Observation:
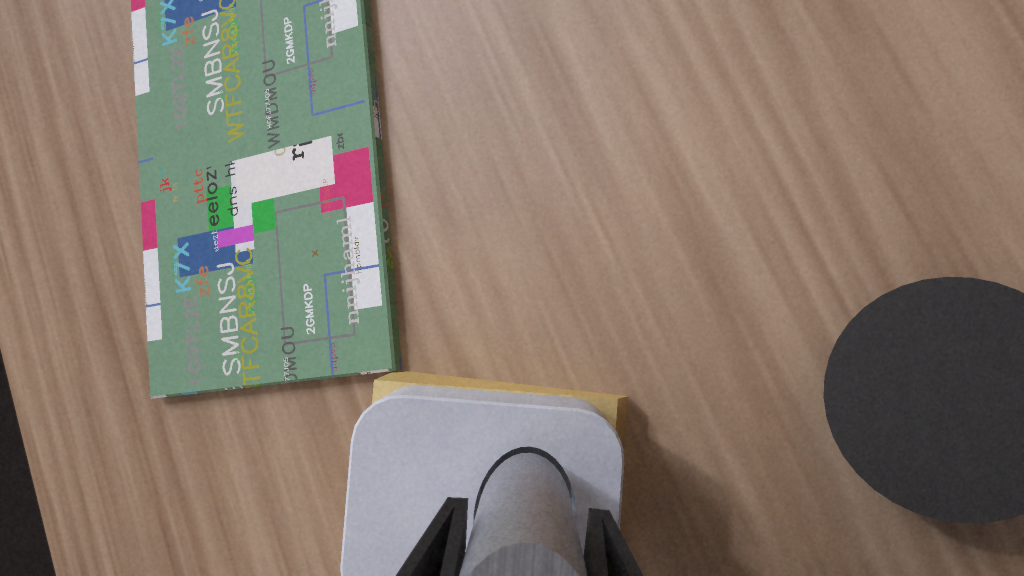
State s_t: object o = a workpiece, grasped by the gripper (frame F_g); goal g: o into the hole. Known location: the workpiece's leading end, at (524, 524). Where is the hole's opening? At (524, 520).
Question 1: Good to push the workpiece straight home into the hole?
Yes. It's lined up and straight, so guide it straight in.
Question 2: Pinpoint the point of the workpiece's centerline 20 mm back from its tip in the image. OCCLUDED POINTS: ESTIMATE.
(523, 561)
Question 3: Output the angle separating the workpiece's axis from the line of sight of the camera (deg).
15°
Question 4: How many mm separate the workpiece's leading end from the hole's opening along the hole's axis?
Unclear when looking along the axis: roughly 0 to 5 mm. A look from the side would help.
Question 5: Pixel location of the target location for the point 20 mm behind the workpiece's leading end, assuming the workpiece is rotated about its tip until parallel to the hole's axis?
(524, 561)
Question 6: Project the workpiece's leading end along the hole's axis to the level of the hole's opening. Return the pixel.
(524, 520)
